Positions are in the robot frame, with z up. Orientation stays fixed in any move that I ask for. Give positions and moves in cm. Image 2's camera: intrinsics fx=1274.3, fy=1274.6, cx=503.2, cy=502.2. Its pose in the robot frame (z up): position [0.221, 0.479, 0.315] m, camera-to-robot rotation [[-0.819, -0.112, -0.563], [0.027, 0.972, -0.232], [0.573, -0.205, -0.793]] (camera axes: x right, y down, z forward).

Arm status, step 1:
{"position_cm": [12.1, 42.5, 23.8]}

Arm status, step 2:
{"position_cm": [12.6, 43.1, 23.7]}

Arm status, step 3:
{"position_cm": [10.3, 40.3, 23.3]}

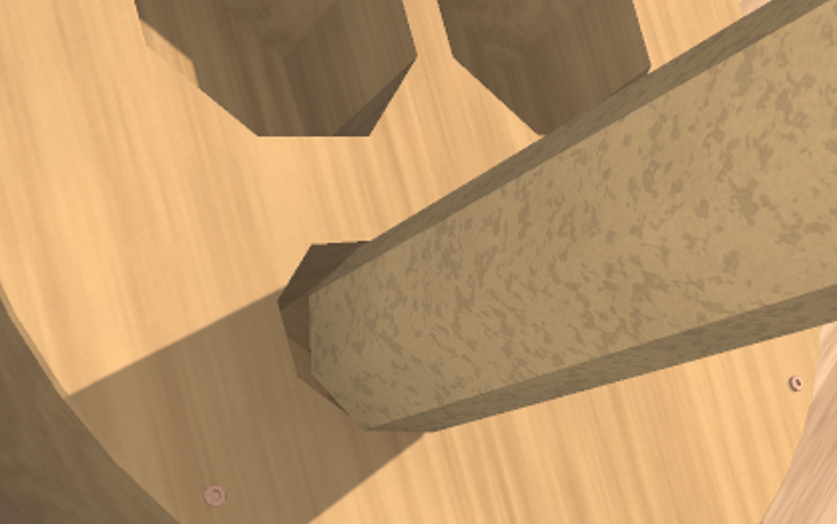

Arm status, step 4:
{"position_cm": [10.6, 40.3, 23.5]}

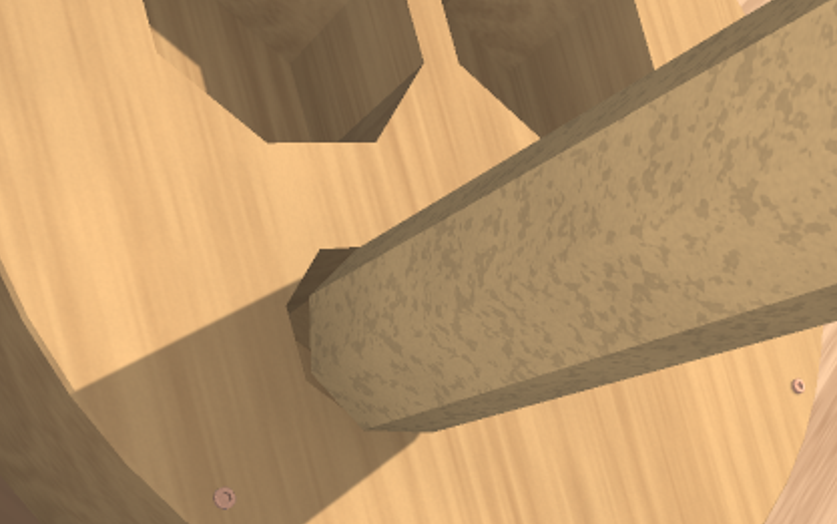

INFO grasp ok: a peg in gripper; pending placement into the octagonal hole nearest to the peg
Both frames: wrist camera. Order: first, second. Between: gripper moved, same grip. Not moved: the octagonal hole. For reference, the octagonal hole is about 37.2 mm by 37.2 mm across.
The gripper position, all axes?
[10.6, 40.3, 23.5]
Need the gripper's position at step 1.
[12.1, 42.5, 23.8]
